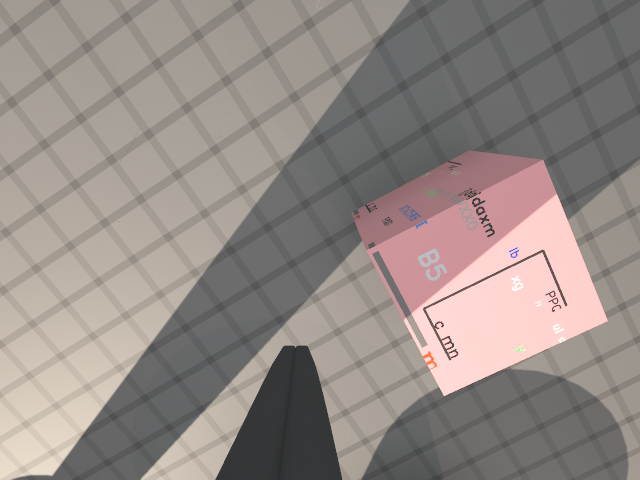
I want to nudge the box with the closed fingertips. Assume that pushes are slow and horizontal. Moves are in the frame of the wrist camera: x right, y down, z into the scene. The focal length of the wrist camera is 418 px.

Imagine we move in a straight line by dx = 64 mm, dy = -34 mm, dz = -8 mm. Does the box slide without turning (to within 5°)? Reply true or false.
true
